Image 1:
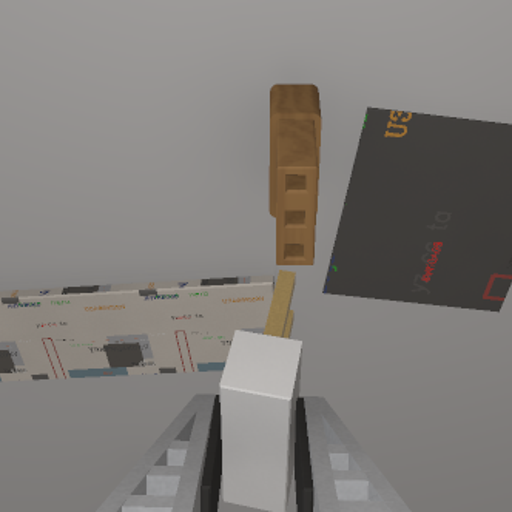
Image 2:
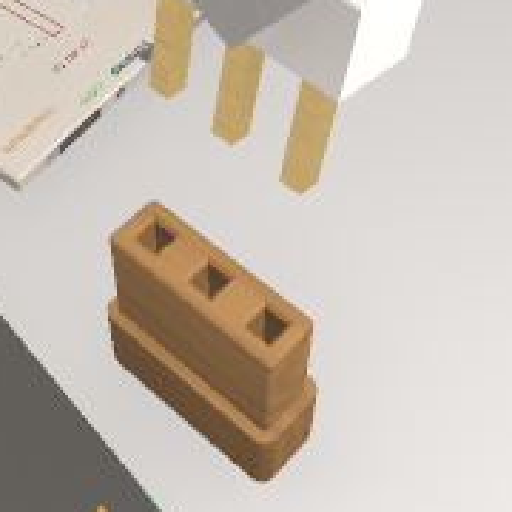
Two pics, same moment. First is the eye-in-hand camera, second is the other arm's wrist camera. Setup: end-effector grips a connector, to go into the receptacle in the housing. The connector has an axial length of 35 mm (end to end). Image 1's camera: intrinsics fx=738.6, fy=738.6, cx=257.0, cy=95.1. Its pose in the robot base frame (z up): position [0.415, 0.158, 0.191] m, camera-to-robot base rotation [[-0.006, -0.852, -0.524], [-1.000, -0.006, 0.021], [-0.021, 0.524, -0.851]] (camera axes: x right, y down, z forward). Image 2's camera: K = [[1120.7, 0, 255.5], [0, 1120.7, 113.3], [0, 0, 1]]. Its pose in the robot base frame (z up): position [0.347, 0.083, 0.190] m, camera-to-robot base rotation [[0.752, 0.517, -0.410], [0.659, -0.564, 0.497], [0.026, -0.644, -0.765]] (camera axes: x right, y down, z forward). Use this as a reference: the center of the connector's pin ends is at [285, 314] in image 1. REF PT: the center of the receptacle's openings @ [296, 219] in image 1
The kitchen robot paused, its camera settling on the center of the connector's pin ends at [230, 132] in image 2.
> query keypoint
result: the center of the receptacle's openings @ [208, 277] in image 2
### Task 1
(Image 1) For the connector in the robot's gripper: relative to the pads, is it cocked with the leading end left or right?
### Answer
right

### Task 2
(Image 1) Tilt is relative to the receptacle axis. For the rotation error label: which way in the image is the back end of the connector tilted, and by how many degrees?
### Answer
Left, 11°

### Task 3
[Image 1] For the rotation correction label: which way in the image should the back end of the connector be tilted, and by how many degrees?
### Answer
Right, 11°

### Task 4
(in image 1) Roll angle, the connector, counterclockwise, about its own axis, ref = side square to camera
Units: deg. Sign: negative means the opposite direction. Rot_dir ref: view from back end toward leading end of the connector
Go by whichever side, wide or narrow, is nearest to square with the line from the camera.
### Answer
+7

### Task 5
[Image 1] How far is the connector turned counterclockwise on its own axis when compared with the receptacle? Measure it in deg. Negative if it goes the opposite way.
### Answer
-1

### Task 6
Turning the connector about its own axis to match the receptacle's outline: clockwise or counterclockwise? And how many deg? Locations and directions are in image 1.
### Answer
counterclockwise, 1°

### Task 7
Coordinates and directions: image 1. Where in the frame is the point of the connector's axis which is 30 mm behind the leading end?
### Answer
[259, 432]

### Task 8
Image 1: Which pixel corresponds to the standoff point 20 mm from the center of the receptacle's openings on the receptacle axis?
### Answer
[298, 273]

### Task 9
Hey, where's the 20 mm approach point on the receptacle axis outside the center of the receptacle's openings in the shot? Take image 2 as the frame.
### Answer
[207, 203]

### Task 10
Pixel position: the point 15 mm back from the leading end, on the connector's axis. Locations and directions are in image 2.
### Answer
[245, 46]

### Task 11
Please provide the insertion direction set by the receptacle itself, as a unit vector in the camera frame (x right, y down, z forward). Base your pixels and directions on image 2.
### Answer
[-0.03, 0.64, 0.76]

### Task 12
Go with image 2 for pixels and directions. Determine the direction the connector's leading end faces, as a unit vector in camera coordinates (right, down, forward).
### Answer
[-0.14, 0.74, 0.66]

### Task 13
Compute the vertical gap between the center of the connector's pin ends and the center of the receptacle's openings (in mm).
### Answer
34.3 mm

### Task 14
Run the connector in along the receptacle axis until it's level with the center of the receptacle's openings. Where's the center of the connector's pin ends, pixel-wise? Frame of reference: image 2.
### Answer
[228, 269]

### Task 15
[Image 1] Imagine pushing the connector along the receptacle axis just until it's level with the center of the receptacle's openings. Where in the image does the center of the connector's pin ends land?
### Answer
[284, 215]

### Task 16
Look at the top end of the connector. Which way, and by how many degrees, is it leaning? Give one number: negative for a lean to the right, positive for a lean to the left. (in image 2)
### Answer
-7°

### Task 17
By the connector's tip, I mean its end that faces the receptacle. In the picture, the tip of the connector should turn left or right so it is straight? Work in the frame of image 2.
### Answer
right
